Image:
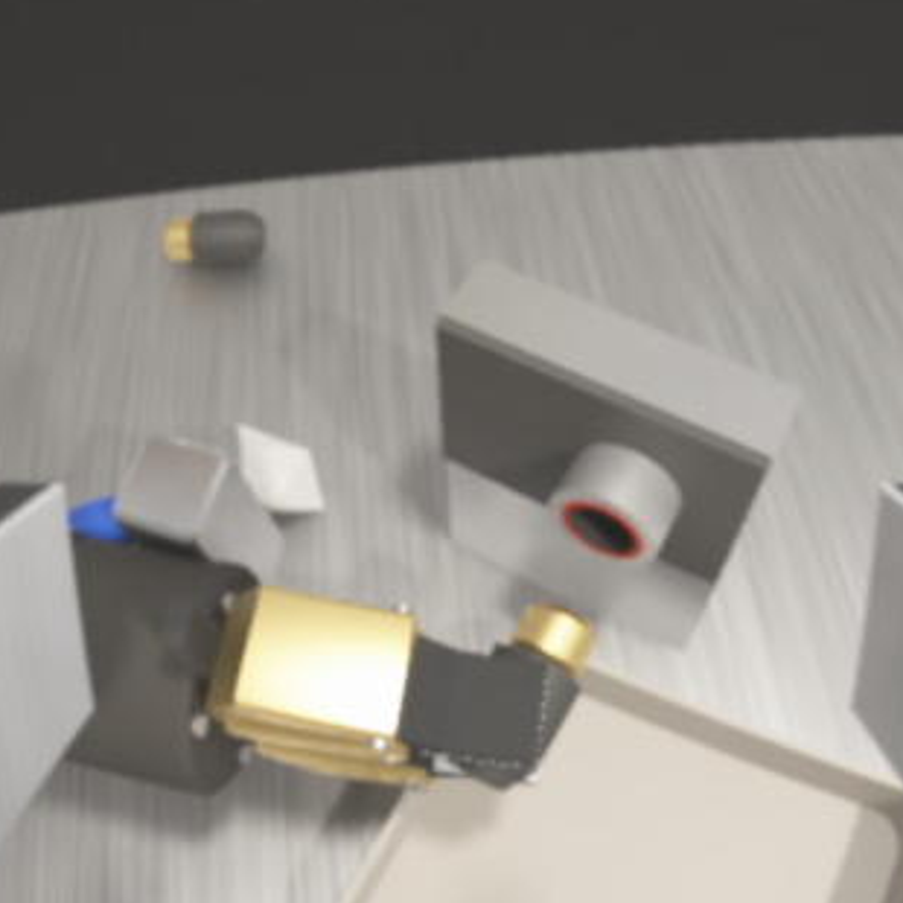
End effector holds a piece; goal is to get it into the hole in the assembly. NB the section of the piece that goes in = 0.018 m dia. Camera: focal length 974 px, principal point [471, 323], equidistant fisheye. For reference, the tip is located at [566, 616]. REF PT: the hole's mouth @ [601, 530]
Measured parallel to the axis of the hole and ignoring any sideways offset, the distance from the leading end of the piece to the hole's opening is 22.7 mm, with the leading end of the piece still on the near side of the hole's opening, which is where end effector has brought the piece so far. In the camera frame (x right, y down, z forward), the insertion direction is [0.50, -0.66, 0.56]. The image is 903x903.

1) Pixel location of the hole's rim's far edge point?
[592, 546]

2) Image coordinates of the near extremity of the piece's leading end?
[570, 610]

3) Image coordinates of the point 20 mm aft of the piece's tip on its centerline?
[524, 690]

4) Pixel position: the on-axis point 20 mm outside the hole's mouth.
[563, 597]

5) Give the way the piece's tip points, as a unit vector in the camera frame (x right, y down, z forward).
[0.50, -0.73, 0.47]

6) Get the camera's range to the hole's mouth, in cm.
23.4 cm

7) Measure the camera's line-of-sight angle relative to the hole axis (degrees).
62

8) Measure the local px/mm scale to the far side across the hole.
2.0

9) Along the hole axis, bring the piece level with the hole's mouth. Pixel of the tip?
[609, 541]

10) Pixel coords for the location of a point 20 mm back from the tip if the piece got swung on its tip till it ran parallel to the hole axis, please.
[525, 688]

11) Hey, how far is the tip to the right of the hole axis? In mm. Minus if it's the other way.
3

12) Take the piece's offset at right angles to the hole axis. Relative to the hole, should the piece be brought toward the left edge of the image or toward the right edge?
It should be brought toward the left edge.

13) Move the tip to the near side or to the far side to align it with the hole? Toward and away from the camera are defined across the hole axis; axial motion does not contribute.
Near side

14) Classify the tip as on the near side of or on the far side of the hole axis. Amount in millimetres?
3 mm to the far side

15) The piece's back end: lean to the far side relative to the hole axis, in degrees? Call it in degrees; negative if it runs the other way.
7

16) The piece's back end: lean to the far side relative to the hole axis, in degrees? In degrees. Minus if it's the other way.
7

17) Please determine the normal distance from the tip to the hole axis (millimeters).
4
